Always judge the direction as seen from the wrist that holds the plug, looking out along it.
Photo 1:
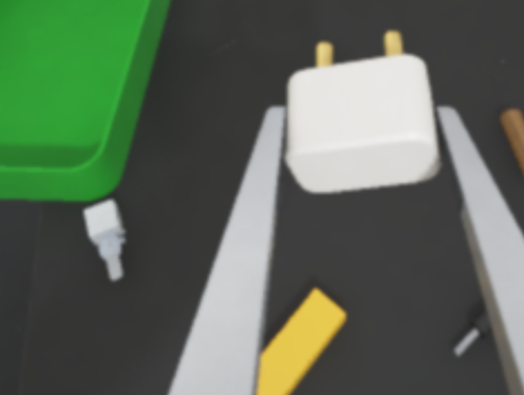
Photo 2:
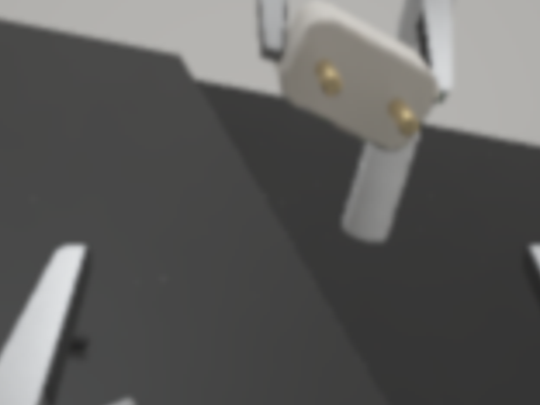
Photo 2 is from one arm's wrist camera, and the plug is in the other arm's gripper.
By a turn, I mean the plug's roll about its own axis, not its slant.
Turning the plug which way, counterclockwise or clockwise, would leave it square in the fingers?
clockwise
